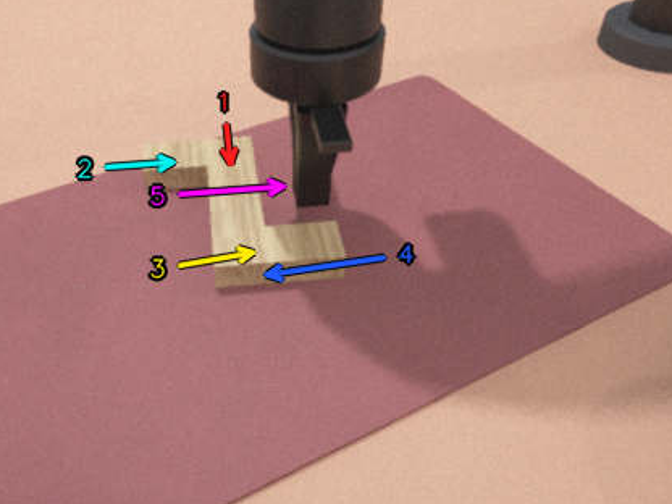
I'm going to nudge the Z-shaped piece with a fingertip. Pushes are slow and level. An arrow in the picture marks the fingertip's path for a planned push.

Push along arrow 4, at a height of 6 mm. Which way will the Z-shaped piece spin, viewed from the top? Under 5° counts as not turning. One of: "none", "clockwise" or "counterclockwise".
clockwise
